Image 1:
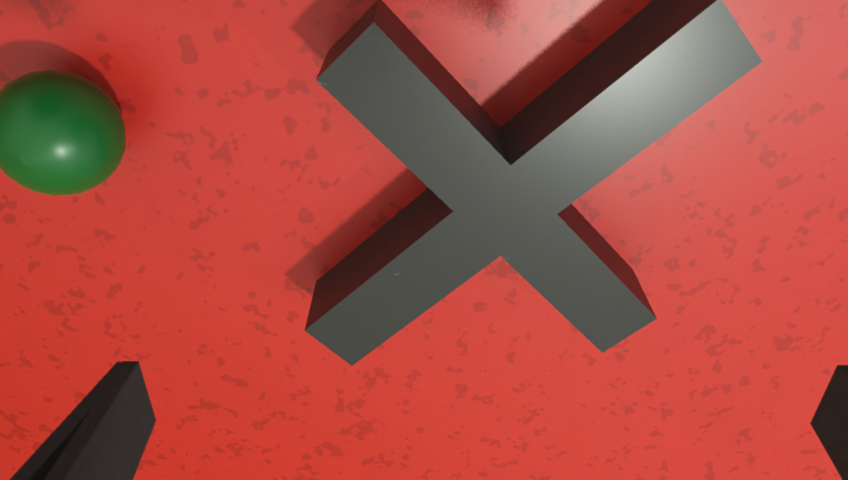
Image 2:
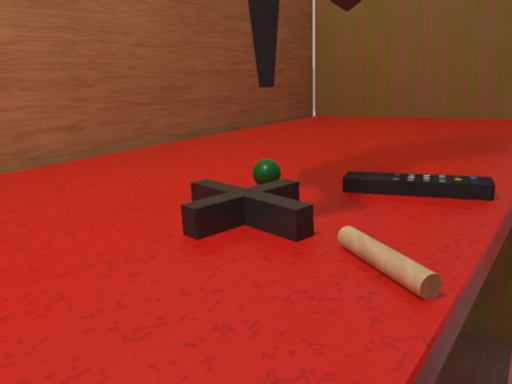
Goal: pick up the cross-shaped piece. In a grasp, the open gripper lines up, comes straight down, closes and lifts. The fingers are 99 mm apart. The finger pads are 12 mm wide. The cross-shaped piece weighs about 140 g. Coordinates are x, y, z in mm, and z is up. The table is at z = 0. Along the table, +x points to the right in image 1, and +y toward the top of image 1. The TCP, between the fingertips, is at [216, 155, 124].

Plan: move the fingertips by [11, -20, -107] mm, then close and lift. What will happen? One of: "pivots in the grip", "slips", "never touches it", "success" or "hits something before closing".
success

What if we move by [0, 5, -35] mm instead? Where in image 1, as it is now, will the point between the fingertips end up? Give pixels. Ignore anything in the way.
[472, 236]

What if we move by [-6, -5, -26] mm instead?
[441, 307]

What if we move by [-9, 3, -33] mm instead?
[423, 252]

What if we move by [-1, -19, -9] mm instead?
[469, 436]
